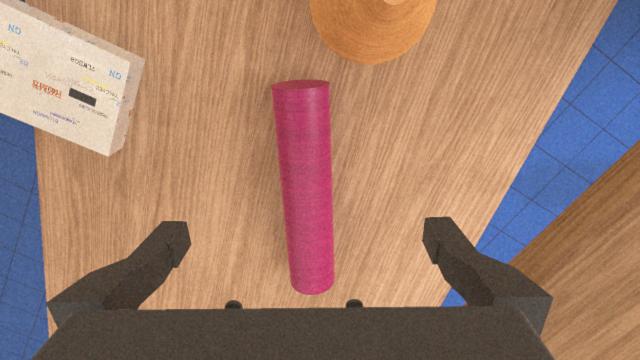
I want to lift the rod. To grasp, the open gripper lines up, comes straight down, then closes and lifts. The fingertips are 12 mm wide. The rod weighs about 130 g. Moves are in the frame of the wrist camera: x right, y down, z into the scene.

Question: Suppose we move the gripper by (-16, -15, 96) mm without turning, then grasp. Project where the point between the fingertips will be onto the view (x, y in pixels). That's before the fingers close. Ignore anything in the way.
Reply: (289, 190)

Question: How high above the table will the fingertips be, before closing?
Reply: 10 mm

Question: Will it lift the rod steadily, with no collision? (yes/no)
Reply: yes

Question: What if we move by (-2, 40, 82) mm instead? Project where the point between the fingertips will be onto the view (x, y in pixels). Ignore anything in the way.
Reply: (307, 271)

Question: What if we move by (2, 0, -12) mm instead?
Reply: (308, 235)
